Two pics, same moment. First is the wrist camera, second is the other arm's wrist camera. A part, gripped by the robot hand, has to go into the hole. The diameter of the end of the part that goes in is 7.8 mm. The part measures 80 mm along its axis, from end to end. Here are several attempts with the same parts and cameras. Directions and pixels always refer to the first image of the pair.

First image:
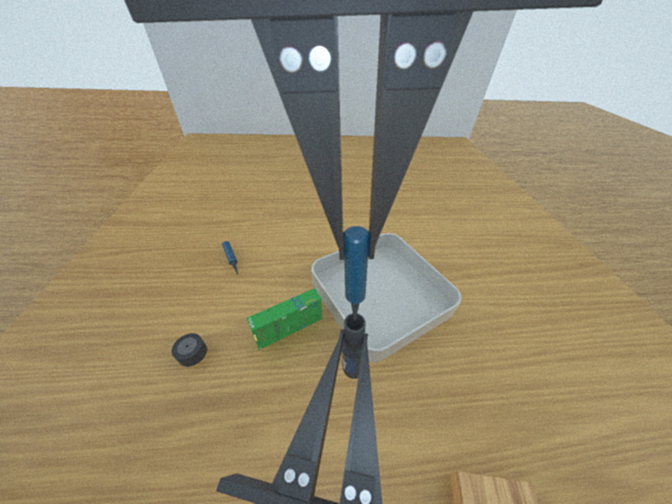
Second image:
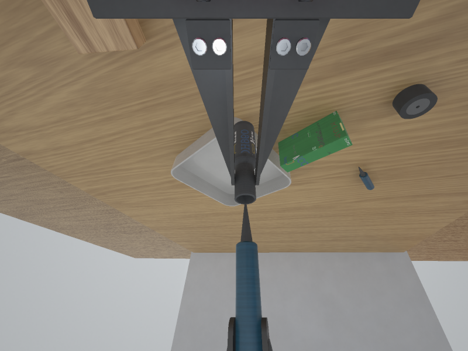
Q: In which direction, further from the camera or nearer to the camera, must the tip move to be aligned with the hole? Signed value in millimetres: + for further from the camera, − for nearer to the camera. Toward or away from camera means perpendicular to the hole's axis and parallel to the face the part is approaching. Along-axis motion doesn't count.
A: 0.0

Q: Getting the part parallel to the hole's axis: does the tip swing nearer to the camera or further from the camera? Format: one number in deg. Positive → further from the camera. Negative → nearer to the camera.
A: 0

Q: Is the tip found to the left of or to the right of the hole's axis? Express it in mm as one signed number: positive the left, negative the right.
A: 0.0
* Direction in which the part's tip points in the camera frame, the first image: [0.03, 0.72, 0.69]

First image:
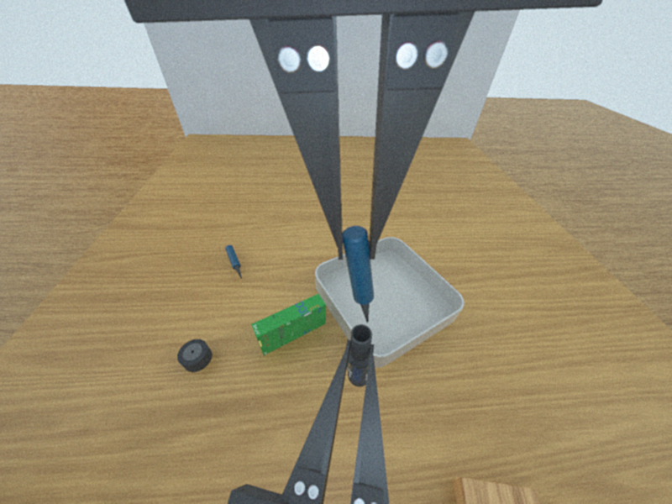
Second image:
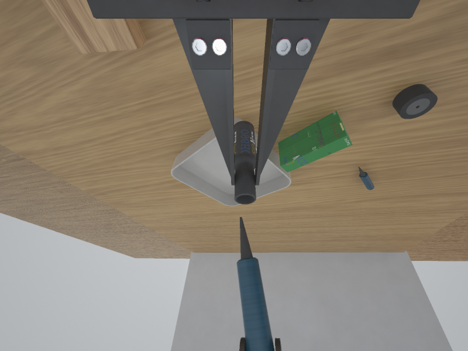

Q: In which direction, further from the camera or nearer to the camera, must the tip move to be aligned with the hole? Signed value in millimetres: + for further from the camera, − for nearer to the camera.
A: -3.2

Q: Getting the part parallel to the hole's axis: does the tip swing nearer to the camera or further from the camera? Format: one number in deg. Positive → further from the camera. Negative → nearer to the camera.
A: 1

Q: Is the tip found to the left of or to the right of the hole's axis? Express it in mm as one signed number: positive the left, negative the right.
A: -3.6
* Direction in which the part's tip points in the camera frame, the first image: [0.15, 0.74, 0.66]
